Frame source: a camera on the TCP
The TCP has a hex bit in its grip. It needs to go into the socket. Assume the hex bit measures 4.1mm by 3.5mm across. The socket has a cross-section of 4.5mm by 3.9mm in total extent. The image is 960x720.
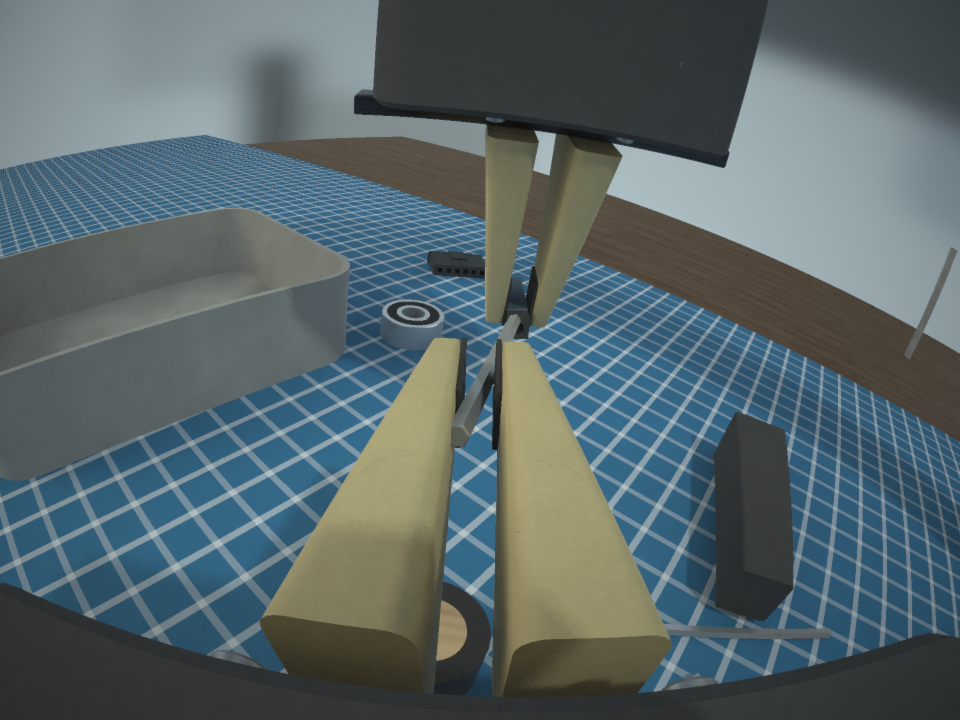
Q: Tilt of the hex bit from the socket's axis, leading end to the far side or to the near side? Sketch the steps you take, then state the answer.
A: Leading end at (514,320)
50 mm back along its center line: (490,369)
If it were straight, that would be at (528,426)
The difference has a component of 54.9 px to the near side
At about 3.75 px/mm, that's 54.9 / 3.75 = 14.6 mm
Its rear end leans asin(14.6 / 50) = 17° that way, so its leading end points to the far side
Final answer: far side
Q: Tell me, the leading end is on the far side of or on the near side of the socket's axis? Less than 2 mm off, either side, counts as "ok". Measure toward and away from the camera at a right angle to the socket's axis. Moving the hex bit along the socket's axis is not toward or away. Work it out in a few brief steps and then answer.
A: Leading end at (514,320), socket at (518,328)
Gap along the axis ≈ 9.1 mm
Pushed straight in, it lands at (512,306)
Its miss has a component of 22.4 px to the near side
Scale that way ≈ 2.76 px/mm
Offset = 22.4 / 2.76 = 8.1 mm
Final answer: near side
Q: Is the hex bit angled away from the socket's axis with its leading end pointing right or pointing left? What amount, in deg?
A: right, 7°
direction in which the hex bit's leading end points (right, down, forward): [0.18, -0.27, 0.95]
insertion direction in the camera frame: [0.00, -0.53, 0.85]
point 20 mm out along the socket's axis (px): (523,361)
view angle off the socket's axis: 29°
